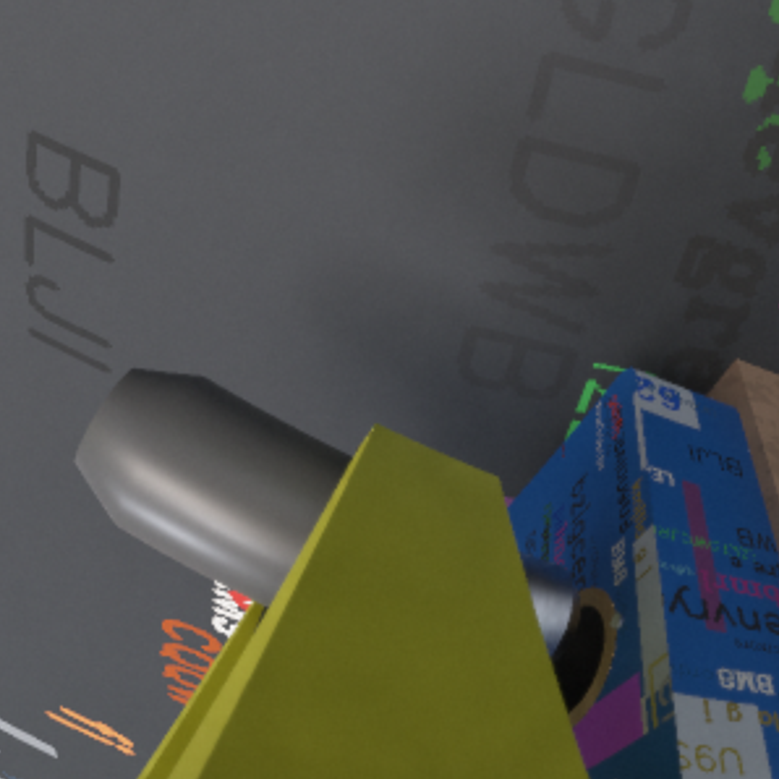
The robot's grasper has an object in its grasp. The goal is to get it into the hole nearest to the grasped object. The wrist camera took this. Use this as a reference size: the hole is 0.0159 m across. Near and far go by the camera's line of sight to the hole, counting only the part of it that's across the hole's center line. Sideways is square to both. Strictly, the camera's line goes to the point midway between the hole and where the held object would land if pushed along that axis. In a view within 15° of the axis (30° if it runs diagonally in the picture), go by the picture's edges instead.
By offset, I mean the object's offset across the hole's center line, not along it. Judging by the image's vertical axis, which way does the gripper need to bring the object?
Down
